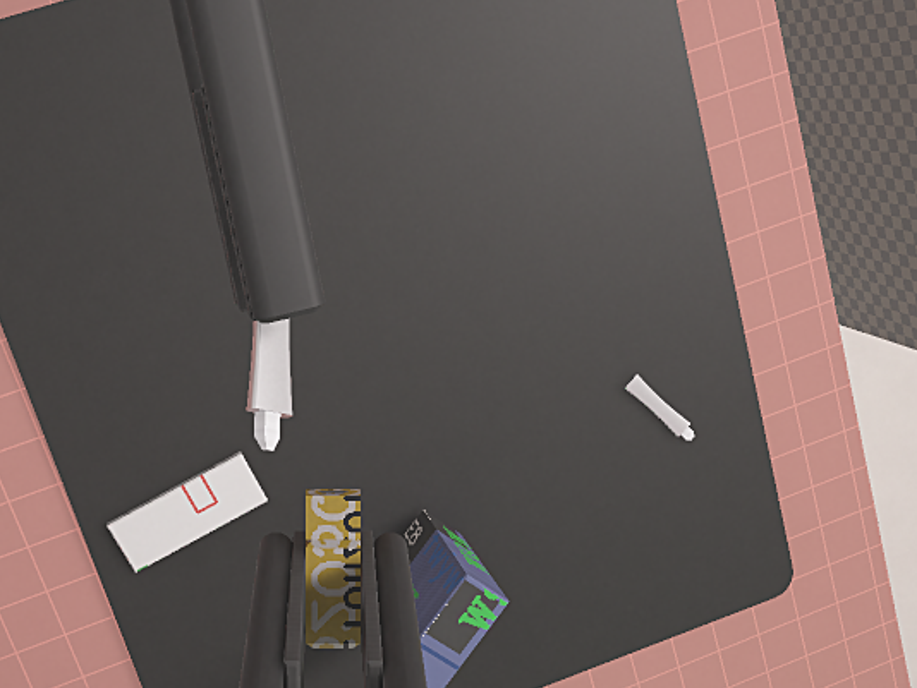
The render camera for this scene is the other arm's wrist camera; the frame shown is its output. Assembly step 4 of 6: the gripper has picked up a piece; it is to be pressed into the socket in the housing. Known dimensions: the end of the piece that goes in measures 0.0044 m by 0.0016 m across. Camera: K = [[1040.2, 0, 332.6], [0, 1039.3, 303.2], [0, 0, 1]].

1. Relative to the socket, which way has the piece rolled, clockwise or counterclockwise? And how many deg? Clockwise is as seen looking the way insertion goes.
Unclear from this view: somewhere between 31.0° counterclockwise and 59.0° counterclockwise. I'd look again from closer, or from another side.

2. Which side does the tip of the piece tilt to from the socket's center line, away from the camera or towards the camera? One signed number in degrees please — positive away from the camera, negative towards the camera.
-21.4

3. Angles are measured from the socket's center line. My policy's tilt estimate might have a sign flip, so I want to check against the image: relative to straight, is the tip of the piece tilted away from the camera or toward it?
The tip is tilted toward the camera.

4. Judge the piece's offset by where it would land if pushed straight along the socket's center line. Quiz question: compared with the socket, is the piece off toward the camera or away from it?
Toward it

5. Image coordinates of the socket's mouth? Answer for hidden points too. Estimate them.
x=333, y=491

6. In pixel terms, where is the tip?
x=268, y=450

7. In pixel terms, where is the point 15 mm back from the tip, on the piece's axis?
x=271, y=354

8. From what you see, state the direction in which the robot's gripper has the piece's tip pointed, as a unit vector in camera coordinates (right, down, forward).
[0.00, 0.94, -0.35]

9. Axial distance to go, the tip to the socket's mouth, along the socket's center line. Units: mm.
7.4 mm

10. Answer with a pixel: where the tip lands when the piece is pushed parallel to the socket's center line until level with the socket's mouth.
x=268, y=499
